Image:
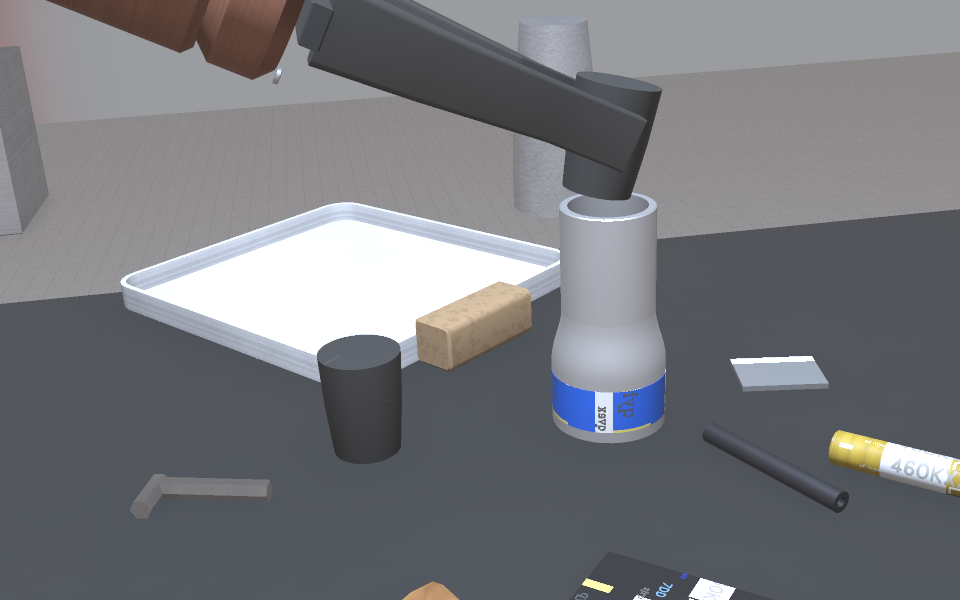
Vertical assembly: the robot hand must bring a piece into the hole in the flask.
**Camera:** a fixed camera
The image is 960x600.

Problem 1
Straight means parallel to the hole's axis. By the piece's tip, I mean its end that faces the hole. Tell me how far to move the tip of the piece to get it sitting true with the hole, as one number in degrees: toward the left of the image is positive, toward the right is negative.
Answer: -12.0°

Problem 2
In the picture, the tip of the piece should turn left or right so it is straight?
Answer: right

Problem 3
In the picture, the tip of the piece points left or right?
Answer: left

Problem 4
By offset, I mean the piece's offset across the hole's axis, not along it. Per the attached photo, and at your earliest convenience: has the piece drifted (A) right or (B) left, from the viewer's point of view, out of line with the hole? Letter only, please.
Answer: B

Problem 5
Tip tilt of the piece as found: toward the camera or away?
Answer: As found, the tip is tilted 3.8° toward the camera.
